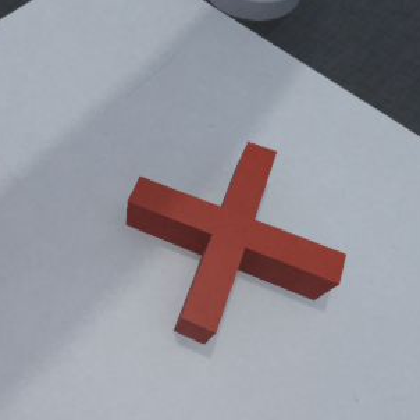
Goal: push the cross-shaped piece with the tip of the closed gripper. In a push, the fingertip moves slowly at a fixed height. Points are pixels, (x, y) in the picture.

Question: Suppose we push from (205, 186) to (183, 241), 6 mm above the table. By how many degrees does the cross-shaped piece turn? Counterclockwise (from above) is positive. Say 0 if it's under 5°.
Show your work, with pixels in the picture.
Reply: In the picture, it goes mostly down.
The center of mass is at (226, 238). Projected to the push's height, it's at (222, 245).
The push's line passes left of the center of mass.
Pushing down, left of the center of mass, turns it counterclockwise.
Answer: 20
